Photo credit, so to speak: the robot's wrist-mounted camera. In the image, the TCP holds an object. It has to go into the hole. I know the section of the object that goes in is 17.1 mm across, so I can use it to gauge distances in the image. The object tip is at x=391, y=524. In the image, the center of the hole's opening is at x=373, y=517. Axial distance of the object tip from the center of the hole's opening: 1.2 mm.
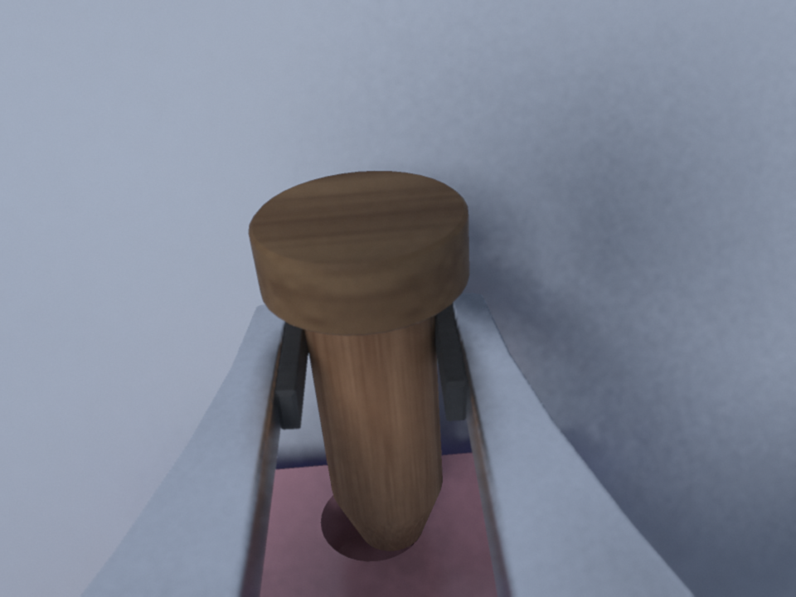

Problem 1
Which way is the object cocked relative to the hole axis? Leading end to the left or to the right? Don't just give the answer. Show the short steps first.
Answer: Leading end at x=391, y=524
50 mm back along its center line: x=362, y=252
If it were straight, that would be at x=376, y=250
The difference has a component of 14.0 px to the left
At about 8.07 px/mm, that's 14.0 / 8.07 = 1.7 mm
Its tail end leans asin(1.7 / 50) = 2° that way, so its leading end points to the right
Final answer: Right
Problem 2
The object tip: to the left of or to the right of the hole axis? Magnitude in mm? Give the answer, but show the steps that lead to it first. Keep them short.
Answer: Leading end at x=391, y=524, hole at x=373, y=517
Gap along the axis ≈ 1.2 mm
Pushed straight in, it lands at x=392, y=529
Its miss has a component of 18.3 px to the right
Scale that way ≈ 6.1 px/mm
Offset = 18.3 / 6.1 = 3.0 mm
Final answer: 3.0 mm right
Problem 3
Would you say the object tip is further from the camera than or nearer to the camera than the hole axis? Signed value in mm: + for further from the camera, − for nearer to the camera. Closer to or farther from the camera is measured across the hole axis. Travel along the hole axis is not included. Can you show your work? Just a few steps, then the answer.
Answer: Leading end at x=391, y=524, hole at x=373, y=517
Gap along the axis ≈ 1.2 mm
Pushed straight in, it lands at x=392, y=529
Its miss has a component of 13.3 px nearer to the camera
Scale that way ≈ 4.84 px/mm
Offset = 13.3 / 4.84 = 2.7 mm
Final answer: -2.7
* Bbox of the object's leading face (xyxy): [360, 500, 423, 551]
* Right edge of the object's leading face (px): x=423, y=521
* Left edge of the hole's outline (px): x=320, y=521
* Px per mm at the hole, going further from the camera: 4.7
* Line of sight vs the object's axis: 40°
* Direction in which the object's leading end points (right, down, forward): [0.08, 0.84, 0.54]
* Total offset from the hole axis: 4.1 mm
